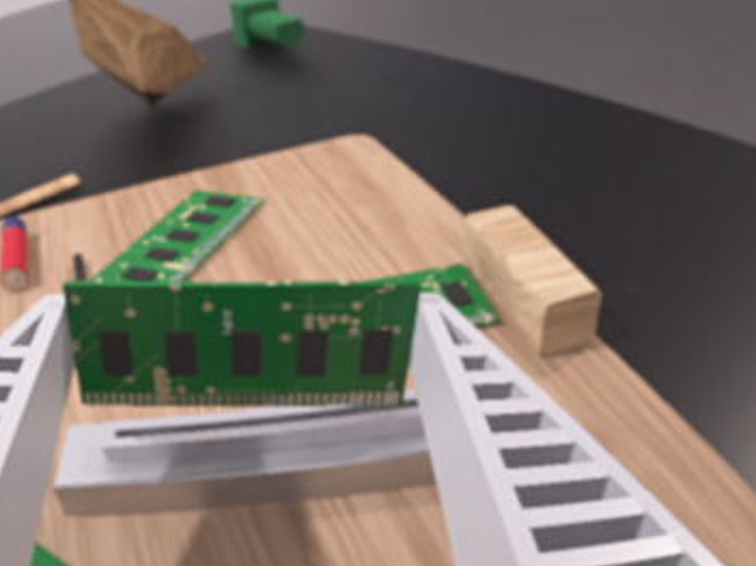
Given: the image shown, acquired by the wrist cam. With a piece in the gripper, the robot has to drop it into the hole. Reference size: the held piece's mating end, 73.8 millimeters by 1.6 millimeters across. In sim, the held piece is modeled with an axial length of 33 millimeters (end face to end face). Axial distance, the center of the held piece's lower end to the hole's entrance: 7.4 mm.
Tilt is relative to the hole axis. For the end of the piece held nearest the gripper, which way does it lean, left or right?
right

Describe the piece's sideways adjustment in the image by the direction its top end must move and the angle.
Left, 8°

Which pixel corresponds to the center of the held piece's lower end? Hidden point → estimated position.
x=242, y=405

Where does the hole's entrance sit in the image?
x=269, y=420

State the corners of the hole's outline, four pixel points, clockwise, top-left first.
x=118, y=429, x=423, y=397, x=425, y=404, x=116, y=437

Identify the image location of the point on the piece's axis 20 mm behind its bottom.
x=242, y=335

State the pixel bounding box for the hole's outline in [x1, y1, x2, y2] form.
[116, 397, 425, 437]

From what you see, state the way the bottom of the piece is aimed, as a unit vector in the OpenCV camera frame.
[0.01, 0.87, 0.49]

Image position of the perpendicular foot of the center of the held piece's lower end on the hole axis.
x=265, y=397

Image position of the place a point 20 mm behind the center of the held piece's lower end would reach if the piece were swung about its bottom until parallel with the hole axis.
x=229, y=336

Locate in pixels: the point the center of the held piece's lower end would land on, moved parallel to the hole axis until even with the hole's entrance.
x=246, y=428
